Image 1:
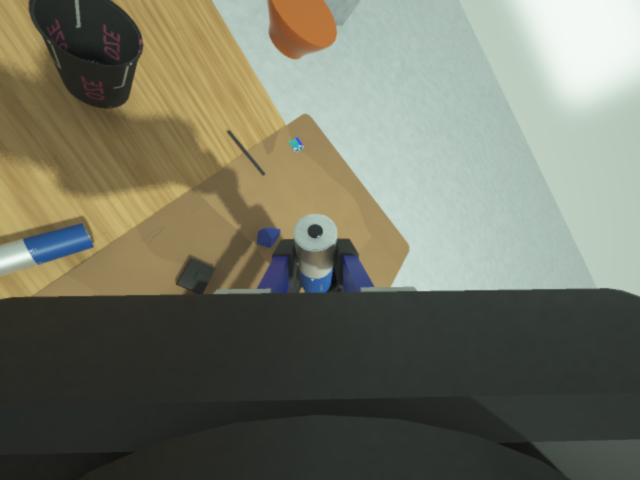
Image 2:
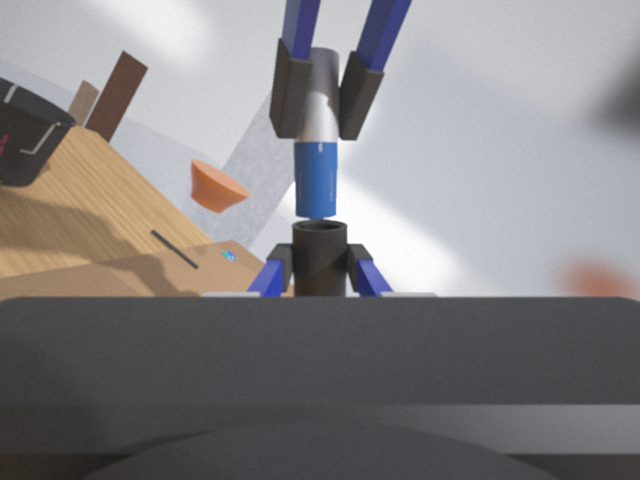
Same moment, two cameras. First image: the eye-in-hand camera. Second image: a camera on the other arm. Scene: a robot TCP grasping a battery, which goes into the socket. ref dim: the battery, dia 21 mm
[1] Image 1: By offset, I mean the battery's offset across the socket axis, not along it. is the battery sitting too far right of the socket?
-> no
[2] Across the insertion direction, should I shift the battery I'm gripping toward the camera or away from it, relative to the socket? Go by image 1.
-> I should shift it away from the camera.
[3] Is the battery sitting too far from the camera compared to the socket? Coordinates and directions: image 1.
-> No
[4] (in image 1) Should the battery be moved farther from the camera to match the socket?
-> Yes
